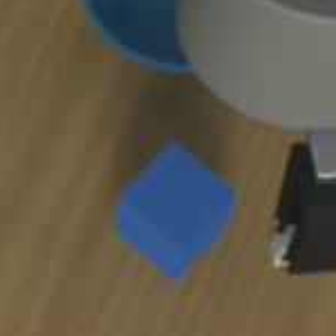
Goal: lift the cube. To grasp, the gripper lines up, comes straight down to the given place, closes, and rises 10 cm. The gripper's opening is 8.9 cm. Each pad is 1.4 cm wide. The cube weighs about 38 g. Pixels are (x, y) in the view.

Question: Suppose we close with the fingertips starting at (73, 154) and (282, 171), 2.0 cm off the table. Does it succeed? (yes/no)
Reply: no
